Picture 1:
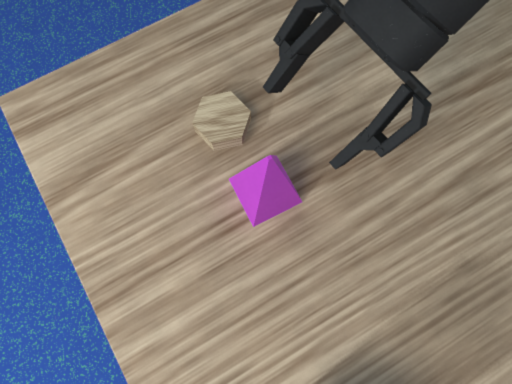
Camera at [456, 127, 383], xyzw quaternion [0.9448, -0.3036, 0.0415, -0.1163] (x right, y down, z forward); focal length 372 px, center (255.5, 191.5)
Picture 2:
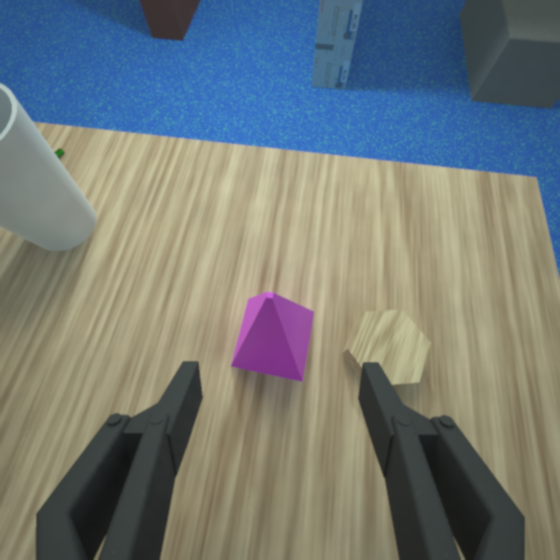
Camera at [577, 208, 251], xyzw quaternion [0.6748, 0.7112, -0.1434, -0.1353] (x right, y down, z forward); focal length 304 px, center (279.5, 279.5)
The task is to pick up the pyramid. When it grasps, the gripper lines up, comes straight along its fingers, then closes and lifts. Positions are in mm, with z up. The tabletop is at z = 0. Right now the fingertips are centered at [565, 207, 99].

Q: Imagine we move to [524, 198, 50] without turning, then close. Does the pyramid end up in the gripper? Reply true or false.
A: true
